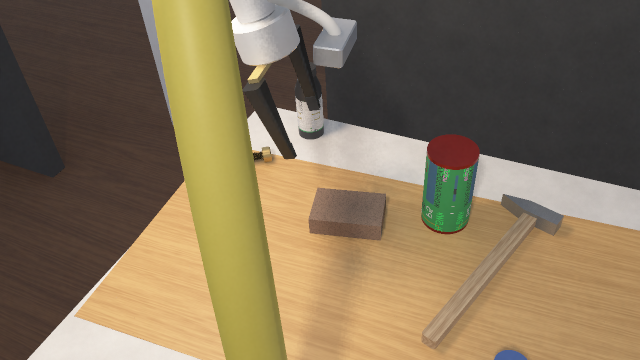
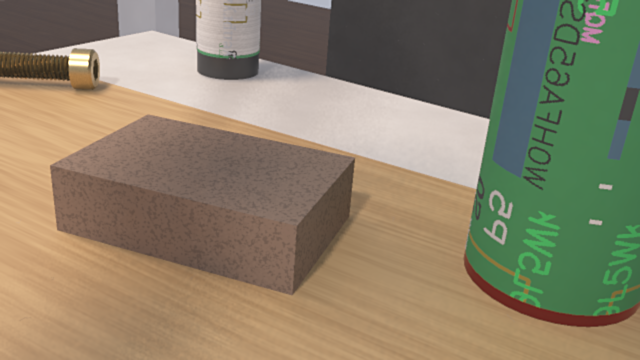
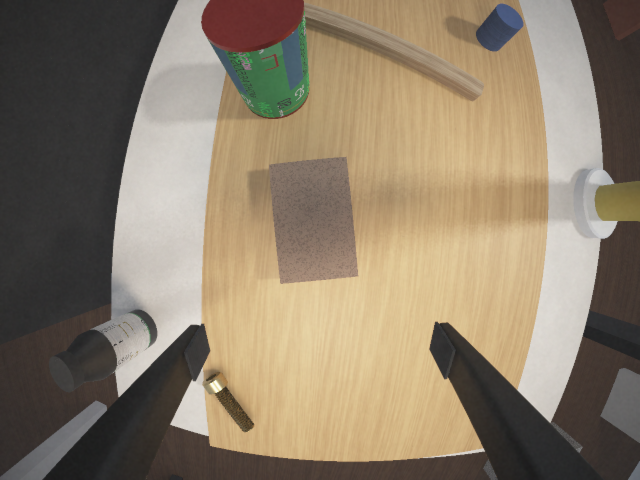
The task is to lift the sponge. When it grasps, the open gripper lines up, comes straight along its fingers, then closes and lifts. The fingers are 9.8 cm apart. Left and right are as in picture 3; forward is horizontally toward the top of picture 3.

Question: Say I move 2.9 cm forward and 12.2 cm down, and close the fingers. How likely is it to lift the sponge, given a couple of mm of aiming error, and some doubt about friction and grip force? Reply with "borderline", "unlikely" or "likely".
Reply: borderline
